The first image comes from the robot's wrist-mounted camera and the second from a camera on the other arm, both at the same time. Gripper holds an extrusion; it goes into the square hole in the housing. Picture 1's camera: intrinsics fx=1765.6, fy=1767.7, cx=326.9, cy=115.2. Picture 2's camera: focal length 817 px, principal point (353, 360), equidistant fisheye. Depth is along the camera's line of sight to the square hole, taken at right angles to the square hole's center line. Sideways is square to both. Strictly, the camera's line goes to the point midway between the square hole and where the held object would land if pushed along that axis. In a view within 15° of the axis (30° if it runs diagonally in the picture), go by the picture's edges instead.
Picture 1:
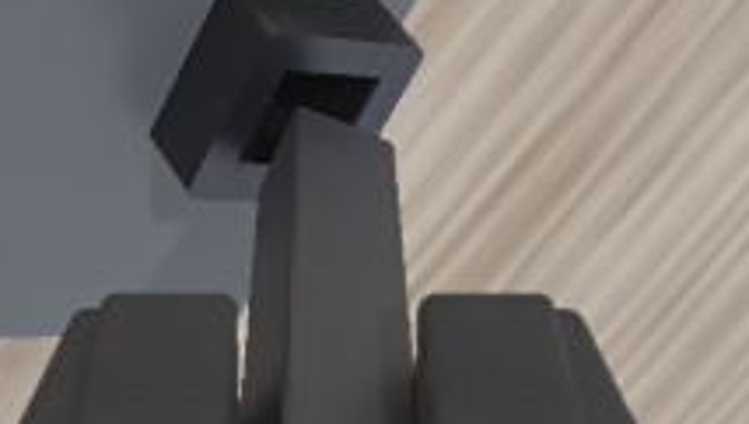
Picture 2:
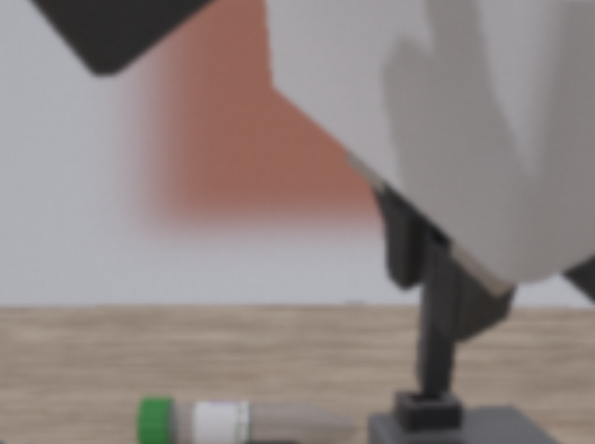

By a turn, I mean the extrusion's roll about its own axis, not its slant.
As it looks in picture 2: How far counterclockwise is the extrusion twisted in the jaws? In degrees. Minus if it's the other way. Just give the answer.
-23

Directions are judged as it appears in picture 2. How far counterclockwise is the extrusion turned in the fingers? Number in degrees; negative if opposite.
-23

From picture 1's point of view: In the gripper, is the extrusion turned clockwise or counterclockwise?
clockwise
